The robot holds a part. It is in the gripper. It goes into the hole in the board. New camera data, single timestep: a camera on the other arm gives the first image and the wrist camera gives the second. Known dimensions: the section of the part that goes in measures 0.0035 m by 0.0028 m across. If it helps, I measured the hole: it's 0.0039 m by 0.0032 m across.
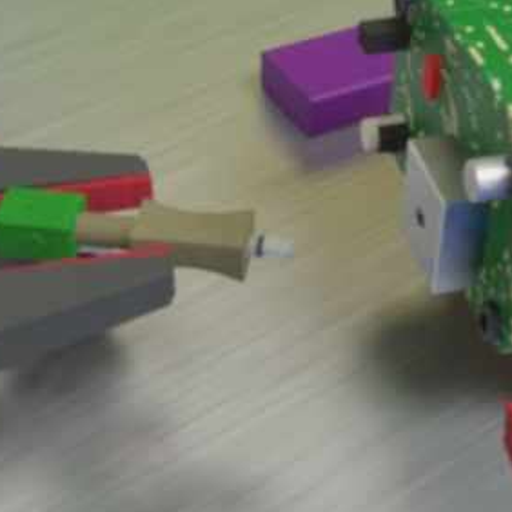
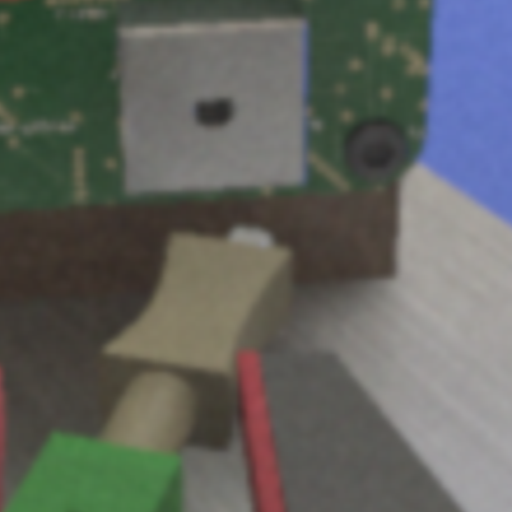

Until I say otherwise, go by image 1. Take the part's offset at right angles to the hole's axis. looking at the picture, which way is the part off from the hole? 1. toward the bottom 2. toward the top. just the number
1

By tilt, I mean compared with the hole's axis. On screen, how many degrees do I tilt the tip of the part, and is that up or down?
14°, up

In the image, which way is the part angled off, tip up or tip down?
Tip down

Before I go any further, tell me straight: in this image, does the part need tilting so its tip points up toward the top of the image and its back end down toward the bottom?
Yes

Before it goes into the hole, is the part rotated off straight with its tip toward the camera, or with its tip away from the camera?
It's rotated with its tip toward the camera.

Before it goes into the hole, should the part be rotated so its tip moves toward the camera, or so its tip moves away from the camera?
It should be rotated so its tip moves away from the camera.
